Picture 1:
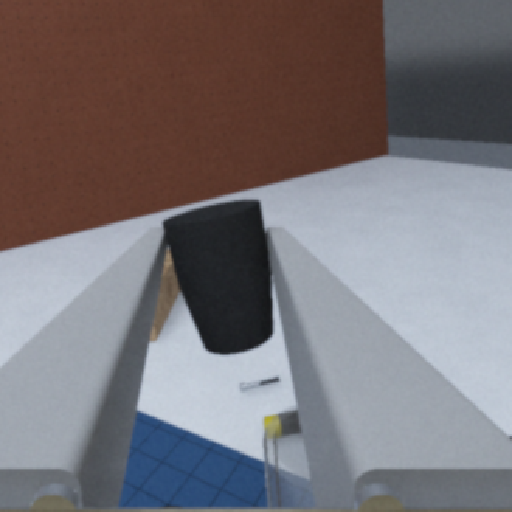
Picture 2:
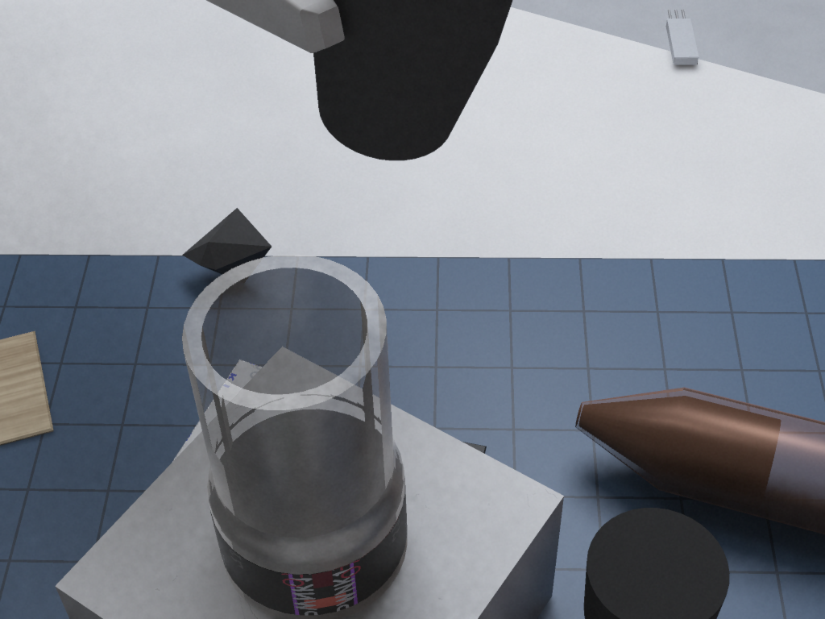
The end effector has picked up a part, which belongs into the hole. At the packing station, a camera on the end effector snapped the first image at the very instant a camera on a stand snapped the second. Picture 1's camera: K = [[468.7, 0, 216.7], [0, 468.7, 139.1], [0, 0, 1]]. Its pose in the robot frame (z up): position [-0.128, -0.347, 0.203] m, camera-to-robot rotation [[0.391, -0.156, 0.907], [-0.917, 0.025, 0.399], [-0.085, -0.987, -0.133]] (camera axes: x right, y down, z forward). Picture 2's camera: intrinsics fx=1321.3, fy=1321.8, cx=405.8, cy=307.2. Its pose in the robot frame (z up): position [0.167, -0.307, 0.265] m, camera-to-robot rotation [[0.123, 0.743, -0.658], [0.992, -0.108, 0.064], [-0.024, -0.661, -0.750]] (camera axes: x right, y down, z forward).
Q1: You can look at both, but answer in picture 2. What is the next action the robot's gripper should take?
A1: Swing the part's top 10 degrees to the left and 4 degrees away from the viewer, pivoting on its bottom. Shift the part 21 mm to the left and 11 mm toward the viewer. Then guide it straight in.
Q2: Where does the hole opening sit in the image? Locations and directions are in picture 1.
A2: [319, 441]
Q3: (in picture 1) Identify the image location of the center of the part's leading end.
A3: [238, 337]
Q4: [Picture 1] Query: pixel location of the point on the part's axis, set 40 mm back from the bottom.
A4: [211, 213]
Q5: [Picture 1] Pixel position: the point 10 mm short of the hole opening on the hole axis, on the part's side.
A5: [318, 414]
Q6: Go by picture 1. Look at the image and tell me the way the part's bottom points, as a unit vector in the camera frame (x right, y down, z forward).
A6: [0.21, 0.98, -0.01]
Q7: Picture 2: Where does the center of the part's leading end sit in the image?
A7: [386, 111]
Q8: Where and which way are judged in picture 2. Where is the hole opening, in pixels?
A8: [284, 328]
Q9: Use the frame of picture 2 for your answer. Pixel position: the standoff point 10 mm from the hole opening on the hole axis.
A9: [279, 291]
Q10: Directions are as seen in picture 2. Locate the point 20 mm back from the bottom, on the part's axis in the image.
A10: [405, 17]
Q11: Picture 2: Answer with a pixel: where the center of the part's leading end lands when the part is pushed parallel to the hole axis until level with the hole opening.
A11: [393, 274]
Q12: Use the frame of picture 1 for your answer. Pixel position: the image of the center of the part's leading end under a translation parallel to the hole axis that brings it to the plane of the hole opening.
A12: [248, 450]
